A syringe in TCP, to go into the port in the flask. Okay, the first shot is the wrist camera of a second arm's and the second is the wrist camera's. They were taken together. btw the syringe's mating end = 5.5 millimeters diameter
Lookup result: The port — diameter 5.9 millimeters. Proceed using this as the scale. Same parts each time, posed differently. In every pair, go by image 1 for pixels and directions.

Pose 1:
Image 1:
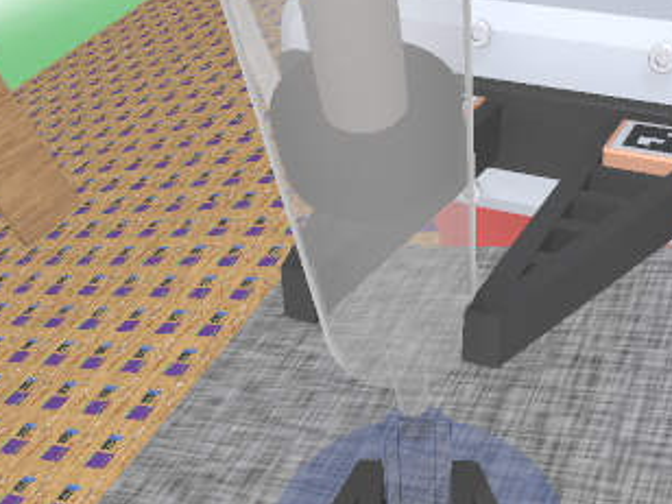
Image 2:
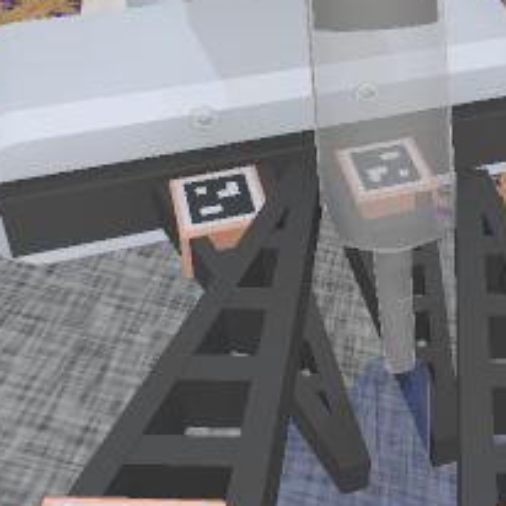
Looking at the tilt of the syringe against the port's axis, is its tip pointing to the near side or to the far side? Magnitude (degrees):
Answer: far side, 17 deg

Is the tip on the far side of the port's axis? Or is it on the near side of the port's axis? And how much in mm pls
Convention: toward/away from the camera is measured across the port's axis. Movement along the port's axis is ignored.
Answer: far side, 1.7 mm

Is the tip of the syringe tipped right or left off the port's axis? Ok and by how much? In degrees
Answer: right, 4 deg

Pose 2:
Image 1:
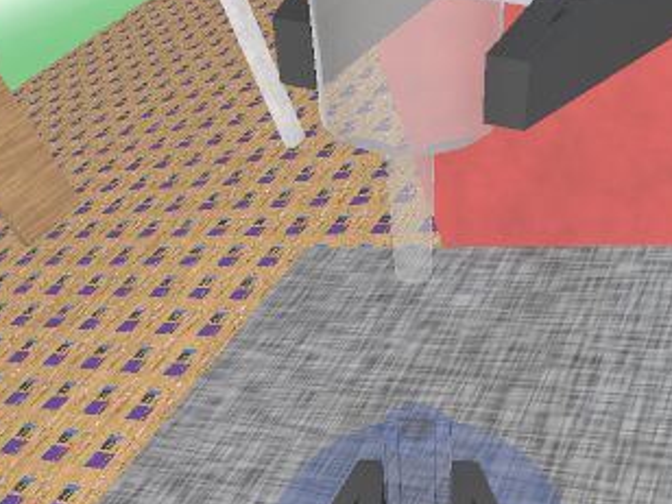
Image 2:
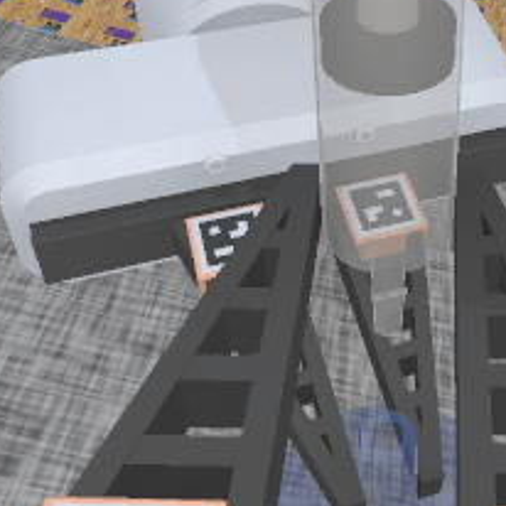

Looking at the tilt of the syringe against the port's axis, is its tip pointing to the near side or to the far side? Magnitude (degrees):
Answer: 0 deg

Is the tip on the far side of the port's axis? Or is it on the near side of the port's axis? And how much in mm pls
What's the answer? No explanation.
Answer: 0.0 mm

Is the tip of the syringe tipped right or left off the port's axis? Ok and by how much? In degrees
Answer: 0 deg

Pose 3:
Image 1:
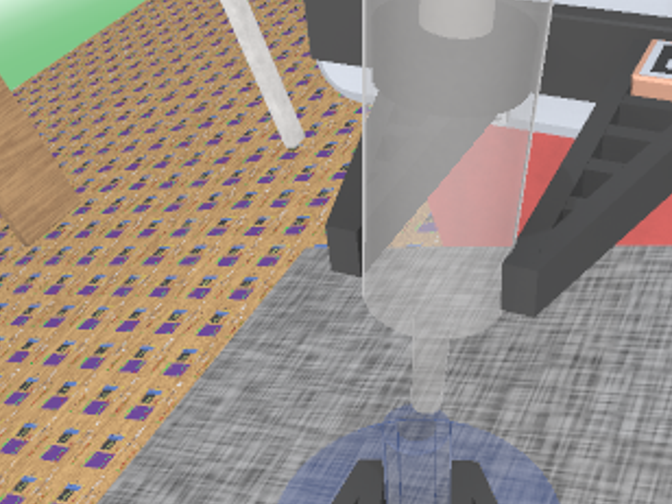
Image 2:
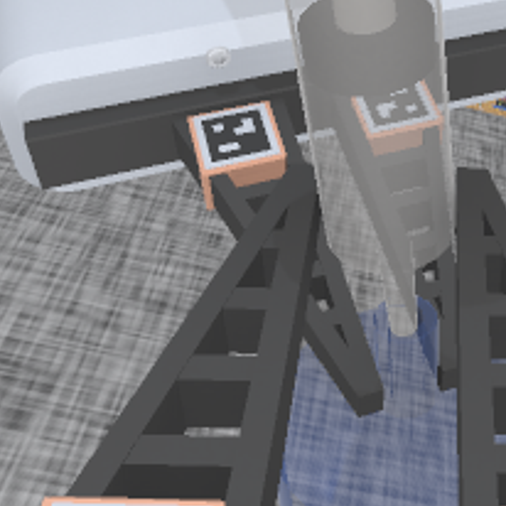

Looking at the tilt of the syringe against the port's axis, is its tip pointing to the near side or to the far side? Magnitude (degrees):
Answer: far side, 1 deg

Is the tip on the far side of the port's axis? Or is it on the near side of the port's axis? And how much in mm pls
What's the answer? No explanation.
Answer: far side, 3.1 mm

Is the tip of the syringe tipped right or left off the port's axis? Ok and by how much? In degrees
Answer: left, 3 deg

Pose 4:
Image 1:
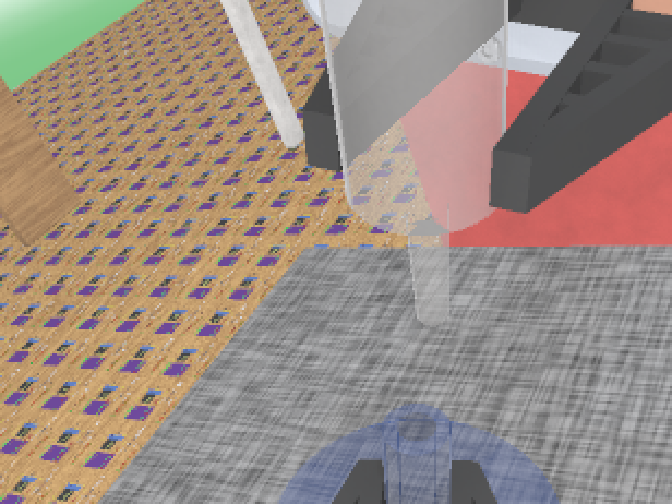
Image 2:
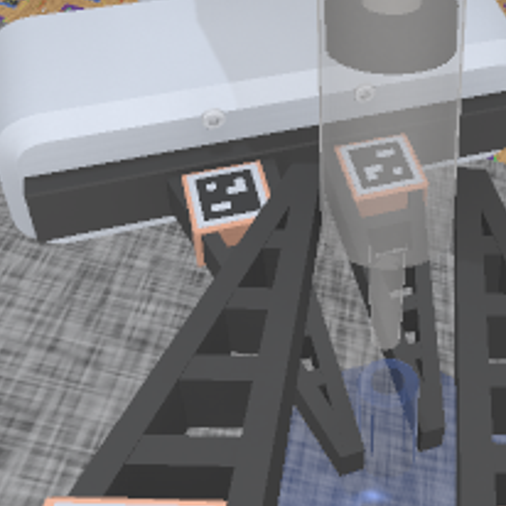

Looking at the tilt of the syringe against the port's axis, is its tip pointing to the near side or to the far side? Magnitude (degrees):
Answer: far side, 5 deg

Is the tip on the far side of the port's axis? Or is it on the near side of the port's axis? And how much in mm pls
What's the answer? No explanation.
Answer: far side, 5.5 mm

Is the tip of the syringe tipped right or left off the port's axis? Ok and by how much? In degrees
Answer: right, 2 deg

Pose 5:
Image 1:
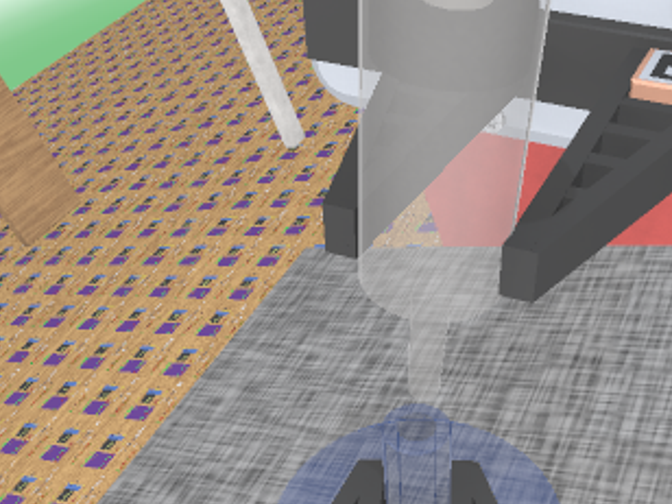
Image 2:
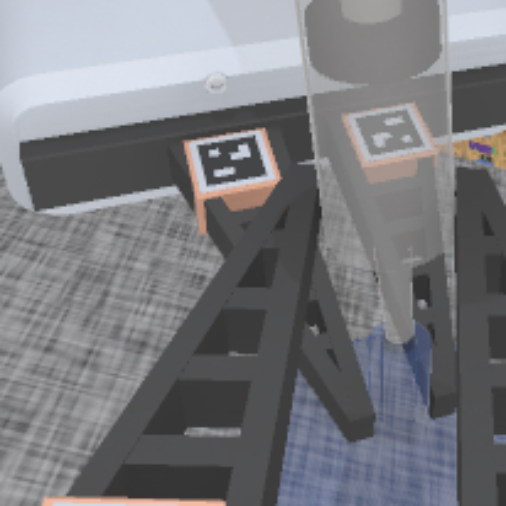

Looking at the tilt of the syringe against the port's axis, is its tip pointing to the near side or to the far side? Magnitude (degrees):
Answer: far side, 2 deg

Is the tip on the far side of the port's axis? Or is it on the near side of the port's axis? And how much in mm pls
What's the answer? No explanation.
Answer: far side, 3.0 mm

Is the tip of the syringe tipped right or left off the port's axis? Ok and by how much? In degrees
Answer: left, 4 deg
